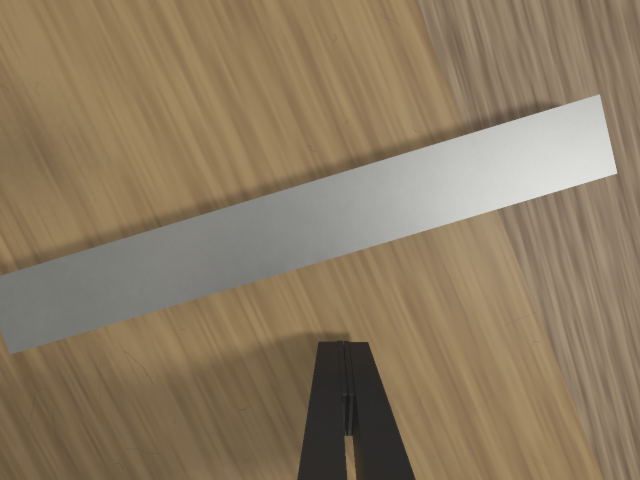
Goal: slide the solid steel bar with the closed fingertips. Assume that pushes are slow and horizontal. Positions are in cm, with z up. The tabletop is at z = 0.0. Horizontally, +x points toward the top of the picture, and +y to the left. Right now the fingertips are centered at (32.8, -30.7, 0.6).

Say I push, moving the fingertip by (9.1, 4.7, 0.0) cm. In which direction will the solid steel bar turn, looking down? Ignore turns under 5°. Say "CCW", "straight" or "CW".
CW

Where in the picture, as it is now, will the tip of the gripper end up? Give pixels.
(198, 90)

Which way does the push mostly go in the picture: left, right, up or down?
up

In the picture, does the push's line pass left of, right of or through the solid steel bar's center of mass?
Left of it

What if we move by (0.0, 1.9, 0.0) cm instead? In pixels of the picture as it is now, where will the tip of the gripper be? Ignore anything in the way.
(288, 359)
